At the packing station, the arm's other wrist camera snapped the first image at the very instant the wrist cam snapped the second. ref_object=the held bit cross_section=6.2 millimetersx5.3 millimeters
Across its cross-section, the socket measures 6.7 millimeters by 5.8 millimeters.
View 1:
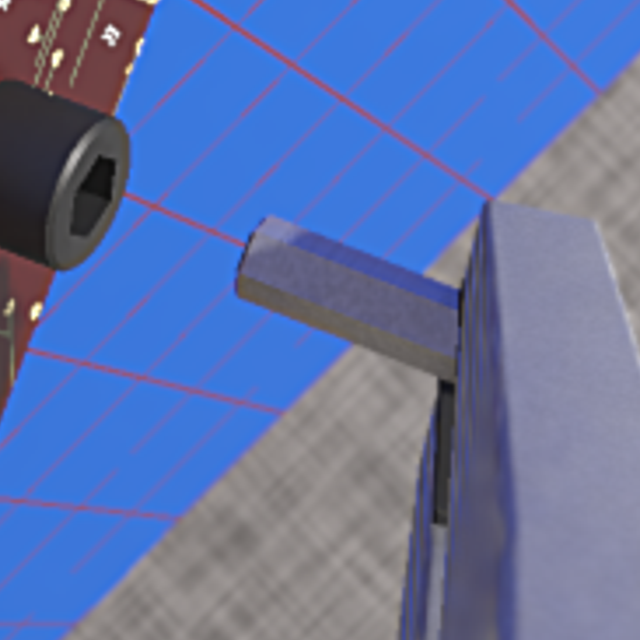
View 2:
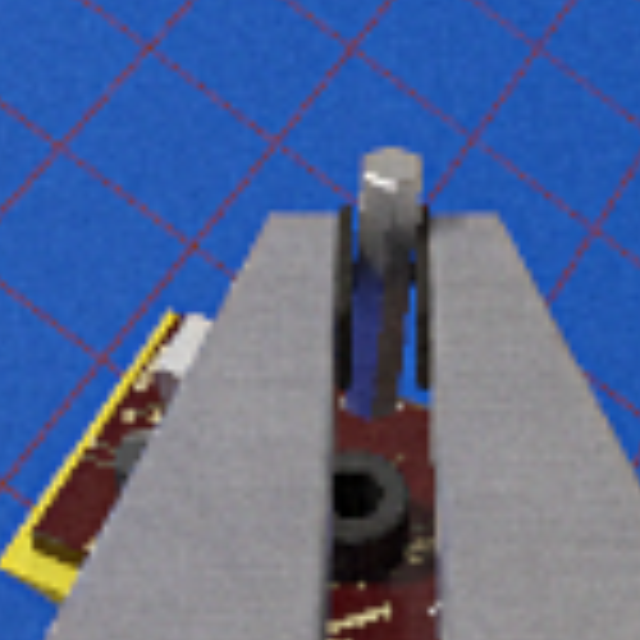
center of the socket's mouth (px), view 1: [93, 197]
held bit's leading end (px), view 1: [248, 254]
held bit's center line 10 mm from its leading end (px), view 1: [381, 306]
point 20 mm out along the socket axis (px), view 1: [352, 299]
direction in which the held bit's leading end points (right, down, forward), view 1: [-0.93, -0.36, 0.10]
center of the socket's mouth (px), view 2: [354, 493]
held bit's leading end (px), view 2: [370, 401]
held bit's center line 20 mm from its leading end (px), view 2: [384, 251]
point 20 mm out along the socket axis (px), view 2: [351, 373]
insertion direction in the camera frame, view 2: [0.00, 0.67, 0.74]
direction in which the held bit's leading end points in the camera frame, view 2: [-0.07, 0.76, 0.65]
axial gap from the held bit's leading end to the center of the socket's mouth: 10.5 mm
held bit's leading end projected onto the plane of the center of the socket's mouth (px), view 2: [371, 462]
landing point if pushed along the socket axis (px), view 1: [115, 201]
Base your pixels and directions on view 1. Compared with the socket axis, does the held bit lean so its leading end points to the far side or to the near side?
near side
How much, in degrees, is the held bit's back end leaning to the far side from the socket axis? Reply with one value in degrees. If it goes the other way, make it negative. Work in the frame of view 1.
9
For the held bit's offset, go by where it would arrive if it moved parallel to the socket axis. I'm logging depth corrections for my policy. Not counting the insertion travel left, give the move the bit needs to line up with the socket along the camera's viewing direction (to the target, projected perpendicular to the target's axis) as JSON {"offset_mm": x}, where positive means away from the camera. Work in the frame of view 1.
{"offset_mm": -4.2}
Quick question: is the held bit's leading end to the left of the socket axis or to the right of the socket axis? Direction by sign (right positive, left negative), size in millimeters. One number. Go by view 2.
1.8
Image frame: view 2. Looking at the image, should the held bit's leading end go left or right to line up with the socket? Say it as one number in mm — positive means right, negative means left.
-1.8
